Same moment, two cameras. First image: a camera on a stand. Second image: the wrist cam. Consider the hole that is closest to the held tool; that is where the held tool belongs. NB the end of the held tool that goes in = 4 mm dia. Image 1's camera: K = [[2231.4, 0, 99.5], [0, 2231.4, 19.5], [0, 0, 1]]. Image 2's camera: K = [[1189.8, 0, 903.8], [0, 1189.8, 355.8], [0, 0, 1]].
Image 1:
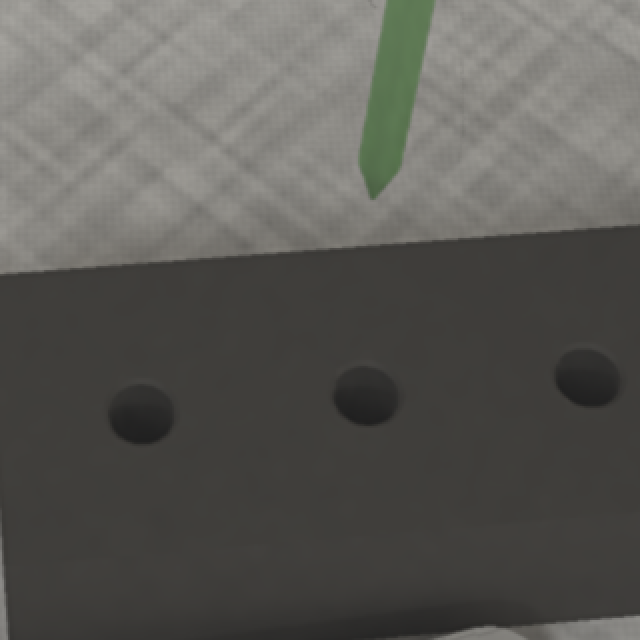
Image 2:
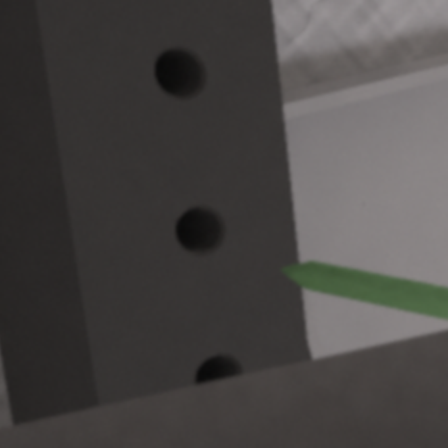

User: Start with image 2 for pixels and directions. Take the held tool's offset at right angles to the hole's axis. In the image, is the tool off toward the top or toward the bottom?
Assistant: Bottom
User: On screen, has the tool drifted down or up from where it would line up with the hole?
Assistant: Down
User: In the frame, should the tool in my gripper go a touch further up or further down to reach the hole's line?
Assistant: up
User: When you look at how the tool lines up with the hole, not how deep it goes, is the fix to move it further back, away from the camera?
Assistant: Yes
